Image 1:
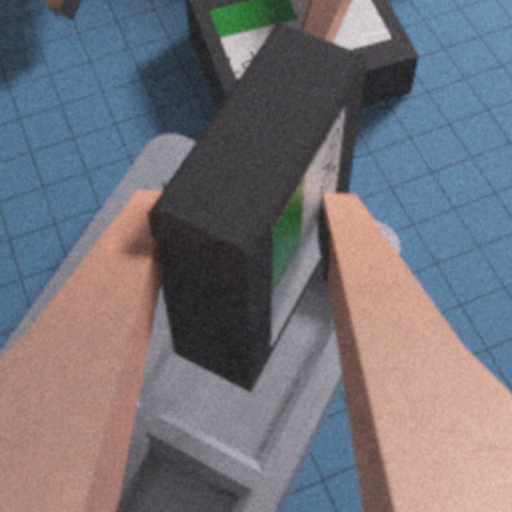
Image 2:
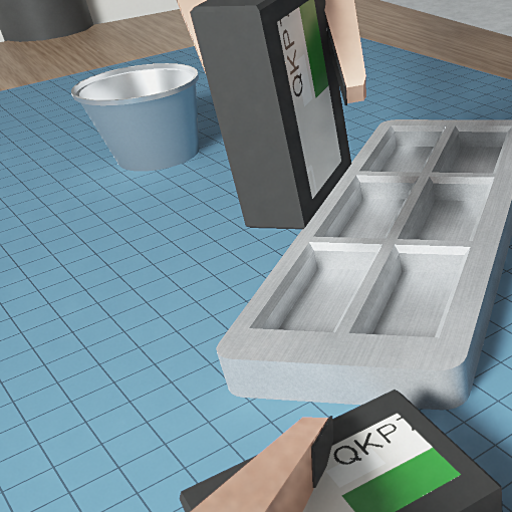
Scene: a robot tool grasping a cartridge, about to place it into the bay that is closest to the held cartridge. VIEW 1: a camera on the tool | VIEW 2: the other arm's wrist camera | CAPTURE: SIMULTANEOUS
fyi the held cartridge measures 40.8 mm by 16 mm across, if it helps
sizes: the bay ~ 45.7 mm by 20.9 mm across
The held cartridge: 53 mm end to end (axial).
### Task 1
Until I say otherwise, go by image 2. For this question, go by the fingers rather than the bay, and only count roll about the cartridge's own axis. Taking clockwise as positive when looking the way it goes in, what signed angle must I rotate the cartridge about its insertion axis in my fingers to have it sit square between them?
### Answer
-27°

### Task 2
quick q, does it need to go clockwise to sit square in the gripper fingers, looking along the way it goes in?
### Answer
no

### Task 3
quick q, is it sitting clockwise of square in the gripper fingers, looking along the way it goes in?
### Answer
yes
